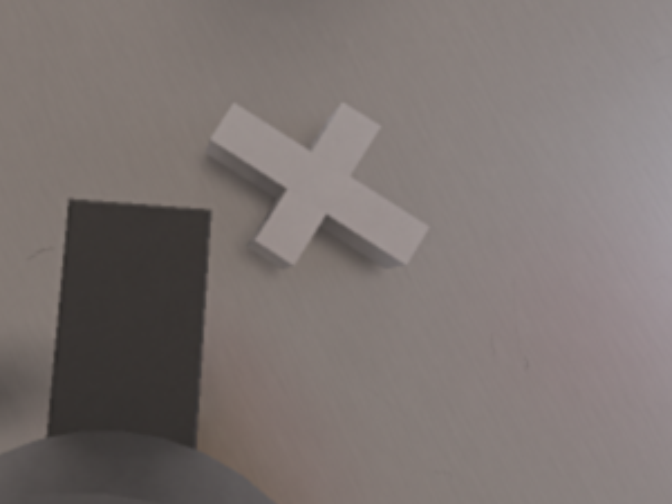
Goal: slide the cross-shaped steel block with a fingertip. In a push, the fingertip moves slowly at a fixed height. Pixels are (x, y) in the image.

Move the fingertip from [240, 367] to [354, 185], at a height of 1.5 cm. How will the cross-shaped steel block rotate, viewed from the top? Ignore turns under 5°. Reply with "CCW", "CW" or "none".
CCW
